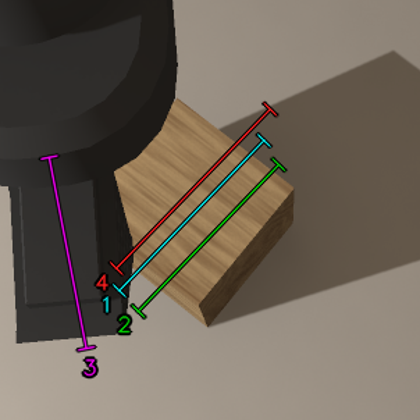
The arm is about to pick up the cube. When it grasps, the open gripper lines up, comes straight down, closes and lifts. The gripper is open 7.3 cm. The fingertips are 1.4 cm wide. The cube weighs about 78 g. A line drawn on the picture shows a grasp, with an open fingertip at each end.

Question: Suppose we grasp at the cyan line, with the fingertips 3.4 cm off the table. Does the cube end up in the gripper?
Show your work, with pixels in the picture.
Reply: Open fingertips: [119, 290] and [264, 140]
Way in: clear.
The fingers overlap it by 1.7 cm from their tips.
Width at the pads: 5.1 cm
Once gripped, the pads press on it head-on.
Weight: about 78 g
Center of mass: [193, 217], 0.1 cm horizontally from the middle of where it's gripped
The pads can hold that.
Answer: Yes
